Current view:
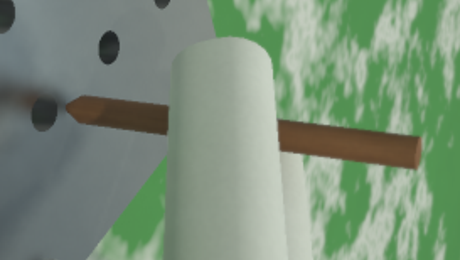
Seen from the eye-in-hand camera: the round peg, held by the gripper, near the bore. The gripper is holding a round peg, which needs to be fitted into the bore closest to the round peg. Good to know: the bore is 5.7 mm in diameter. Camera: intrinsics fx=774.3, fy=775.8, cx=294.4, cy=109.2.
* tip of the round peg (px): [68, 107]
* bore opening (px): [44, 113]
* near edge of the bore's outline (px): [31, 111]
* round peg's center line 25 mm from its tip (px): [212, 126]
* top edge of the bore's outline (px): [48, 94]
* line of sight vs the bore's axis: 49 degrees
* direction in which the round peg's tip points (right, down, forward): [-0.94, -0.11, 0.32]
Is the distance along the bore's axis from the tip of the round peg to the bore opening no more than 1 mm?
yes
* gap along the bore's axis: 0.6 mm
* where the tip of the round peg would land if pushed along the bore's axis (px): [65, 106]
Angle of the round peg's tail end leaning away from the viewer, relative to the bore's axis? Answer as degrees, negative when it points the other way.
4
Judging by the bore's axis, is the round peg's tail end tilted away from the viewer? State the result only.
yes
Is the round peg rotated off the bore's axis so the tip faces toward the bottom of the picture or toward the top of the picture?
down
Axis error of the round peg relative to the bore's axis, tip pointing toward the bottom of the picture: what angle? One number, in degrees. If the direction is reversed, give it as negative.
2
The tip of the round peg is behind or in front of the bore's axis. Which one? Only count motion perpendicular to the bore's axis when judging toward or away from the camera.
behind
